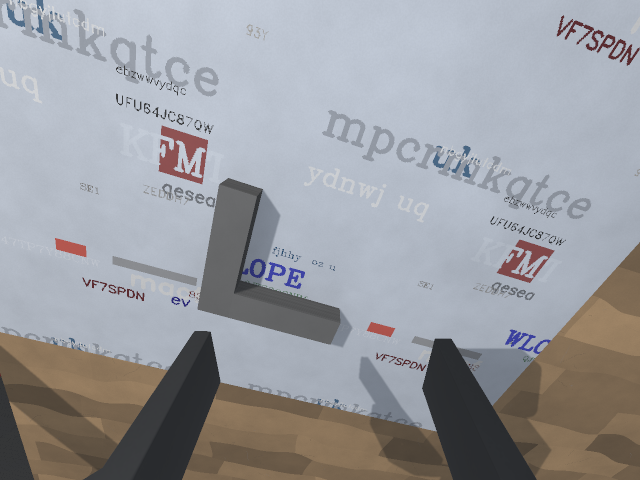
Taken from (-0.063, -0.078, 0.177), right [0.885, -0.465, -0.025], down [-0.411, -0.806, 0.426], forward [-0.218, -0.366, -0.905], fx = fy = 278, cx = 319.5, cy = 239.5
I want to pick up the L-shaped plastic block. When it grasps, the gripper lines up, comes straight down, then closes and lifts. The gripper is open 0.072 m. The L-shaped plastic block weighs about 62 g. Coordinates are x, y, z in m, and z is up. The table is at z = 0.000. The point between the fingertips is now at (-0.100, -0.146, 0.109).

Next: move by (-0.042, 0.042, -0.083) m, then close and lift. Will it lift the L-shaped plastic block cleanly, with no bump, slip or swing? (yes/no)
no
